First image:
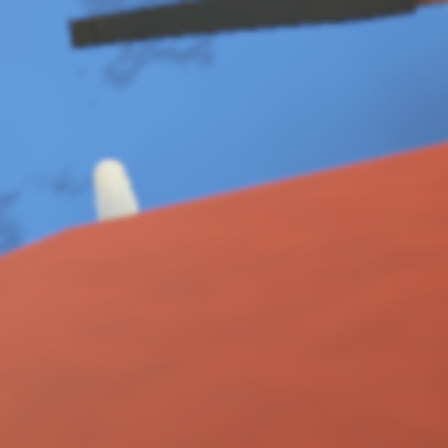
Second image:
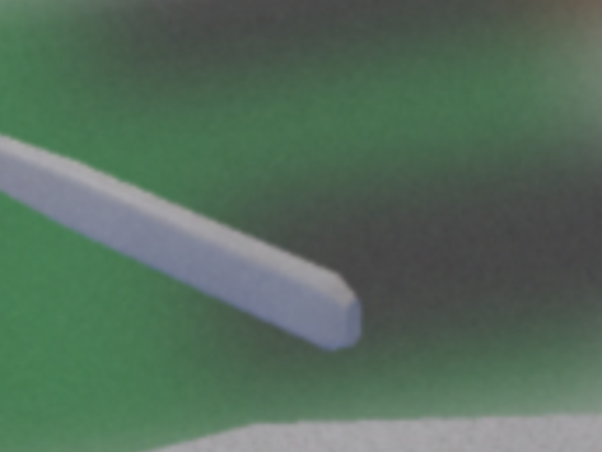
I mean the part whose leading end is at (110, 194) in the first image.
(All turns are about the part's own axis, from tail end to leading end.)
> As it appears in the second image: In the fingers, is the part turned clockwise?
Yes
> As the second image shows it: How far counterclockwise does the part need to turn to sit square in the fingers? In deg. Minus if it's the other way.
8
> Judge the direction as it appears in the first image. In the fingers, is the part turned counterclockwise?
Yes
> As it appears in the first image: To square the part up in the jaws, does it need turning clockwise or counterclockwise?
Clockwise
